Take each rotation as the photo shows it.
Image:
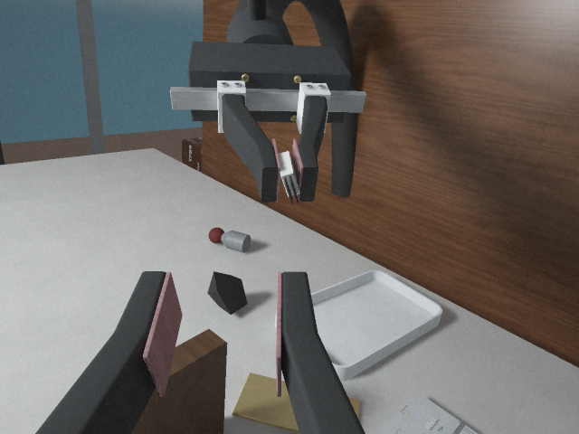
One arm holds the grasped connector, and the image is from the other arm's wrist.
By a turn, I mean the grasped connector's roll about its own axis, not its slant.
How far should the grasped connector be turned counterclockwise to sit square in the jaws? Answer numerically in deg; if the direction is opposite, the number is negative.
-19
